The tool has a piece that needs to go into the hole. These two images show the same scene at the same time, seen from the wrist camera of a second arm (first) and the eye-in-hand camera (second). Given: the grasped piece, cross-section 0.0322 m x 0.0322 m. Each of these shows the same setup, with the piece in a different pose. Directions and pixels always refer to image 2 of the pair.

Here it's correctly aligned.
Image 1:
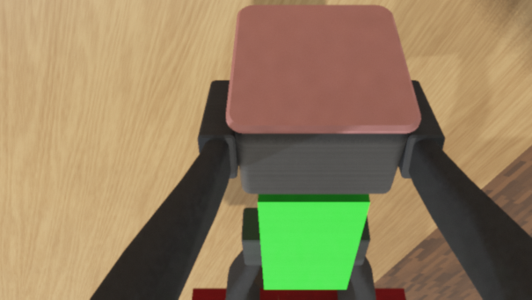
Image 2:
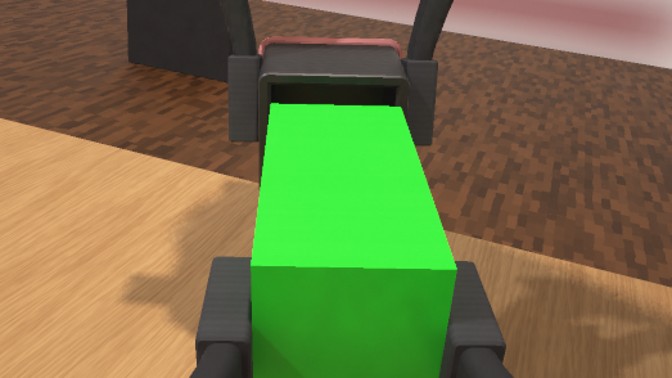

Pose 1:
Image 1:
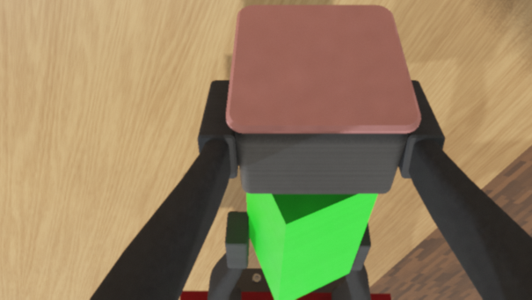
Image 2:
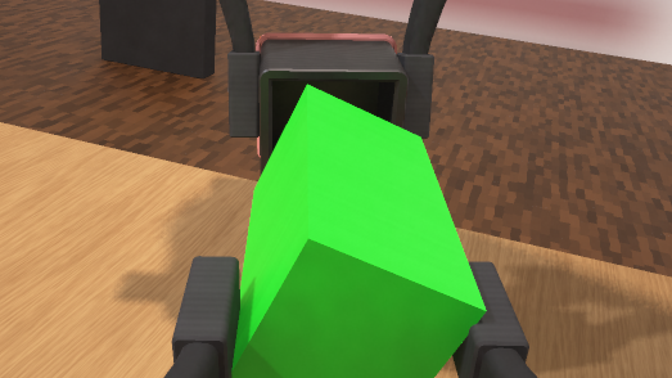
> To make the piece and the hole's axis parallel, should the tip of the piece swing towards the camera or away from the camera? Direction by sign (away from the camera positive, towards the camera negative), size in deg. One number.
-1

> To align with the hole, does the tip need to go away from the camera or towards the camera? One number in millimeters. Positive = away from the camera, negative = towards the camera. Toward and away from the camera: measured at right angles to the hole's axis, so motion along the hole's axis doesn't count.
0

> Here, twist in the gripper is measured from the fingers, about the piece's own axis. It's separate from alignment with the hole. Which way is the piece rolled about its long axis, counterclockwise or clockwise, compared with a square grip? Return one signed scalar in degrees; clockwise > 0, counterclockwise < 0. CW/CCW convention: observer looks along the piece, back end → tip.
+24

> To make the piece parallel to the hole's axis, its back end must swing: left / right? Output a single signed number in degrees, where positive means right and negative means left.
+2

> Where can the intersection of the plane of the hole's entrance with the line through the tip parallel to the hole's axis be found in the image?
[331, 140]
